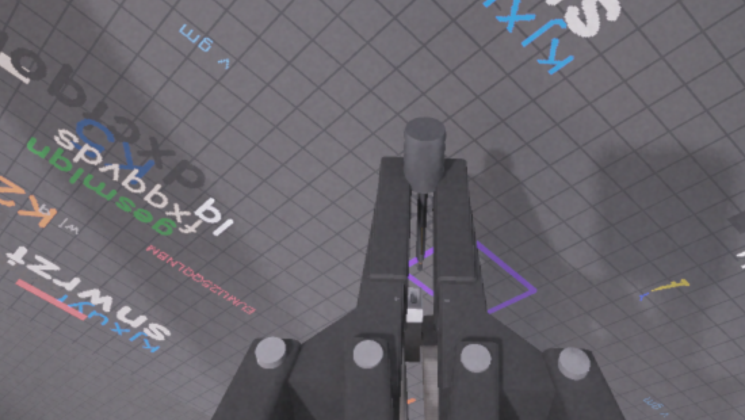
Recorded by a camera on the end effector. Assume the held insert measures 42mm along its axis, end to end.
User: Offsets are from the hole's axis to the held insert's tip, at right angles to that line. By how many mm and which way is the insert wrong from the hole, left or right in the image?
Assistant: 1.2 mm right
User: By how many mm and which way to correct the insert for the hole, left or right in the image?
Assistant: 1.2 mm left
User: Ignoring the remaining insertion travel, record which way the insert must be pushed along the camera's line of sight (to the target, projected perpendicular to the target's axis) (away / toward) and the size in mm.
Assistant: Toward, 3.6 mm
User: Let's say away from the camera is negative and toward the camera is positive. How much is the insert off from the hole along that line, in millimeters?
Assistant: -3.6 mm
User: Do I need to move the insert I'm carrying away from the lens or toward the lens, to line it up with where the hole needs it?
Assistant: I need to move it toward the lens.
